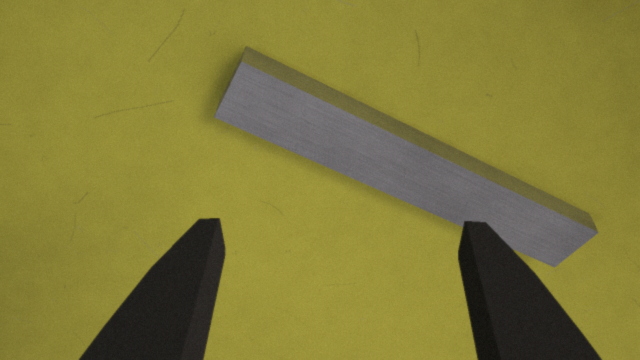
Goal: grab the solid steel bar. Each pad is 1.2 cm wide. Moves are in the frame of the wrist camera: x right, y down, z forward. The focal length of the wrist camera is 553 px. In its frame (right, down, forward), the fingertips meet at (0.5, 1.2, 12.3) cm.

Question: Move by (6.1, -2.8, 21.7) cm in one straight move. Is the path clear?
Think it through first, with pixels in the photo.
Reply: Path of the gripper's tip: (340, 235) to (427, 154)
Height above the table: 18.4 cm to -0.1 cm
After 20.5 cm, a finger hits the solid steel bar at (377, 163).
Answer: No

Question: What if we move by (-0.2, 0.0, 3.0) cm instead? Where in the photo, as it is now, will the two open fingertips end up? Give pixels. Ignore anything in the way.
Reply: (234, 223) and (425, 225)
